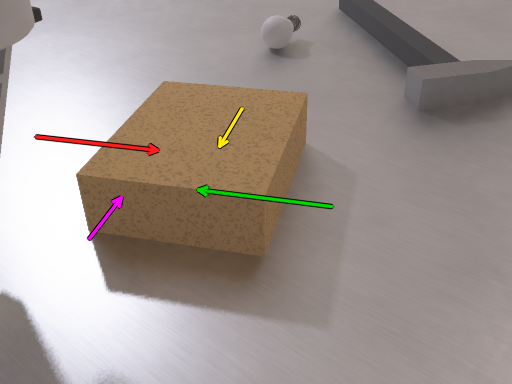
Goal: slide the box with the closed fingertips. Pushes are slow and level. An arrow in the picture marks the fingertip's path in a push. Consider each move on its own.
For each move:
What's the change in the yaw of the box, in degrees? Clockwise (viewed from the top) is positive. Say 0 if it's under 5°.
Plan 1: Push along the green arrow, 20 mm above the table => 27
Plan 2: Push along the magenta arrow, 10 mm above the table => 16
